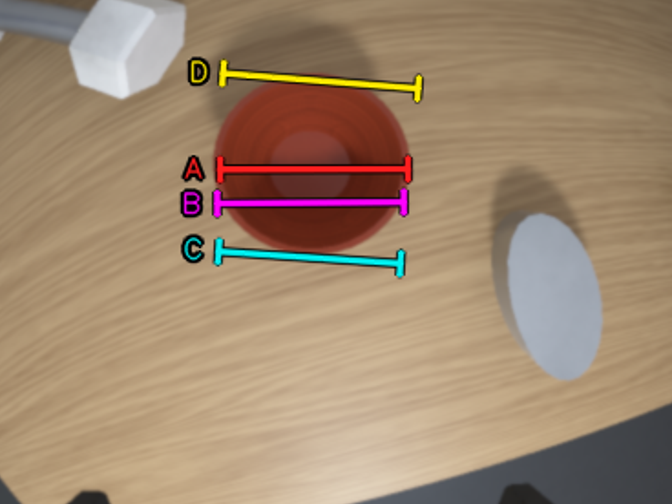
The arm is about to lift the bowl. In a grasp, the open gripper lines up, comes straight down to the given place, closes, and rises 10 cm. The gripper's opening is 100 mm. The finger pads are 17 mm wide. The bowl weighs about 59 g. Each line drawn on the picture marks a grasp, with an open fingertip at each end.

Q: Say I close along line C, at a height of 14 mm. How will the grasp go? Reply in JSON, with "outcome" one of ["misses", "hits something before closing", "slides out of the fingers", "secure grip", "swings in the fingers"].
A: {"outcome": "slides out of the fingers"}
